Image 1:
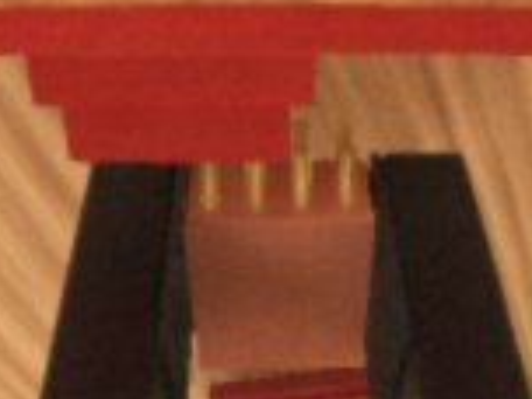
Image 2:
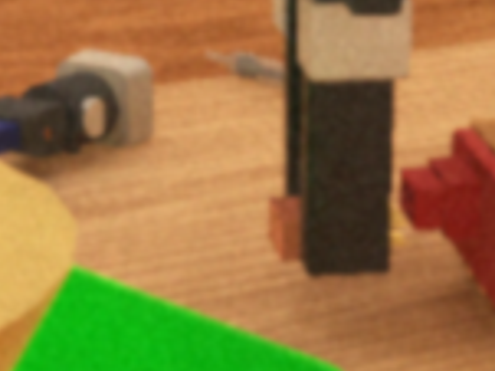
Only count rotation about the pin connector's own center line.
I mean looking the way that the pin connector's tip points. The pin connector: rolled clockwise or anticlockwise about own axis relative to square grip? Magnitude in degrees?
0 deg
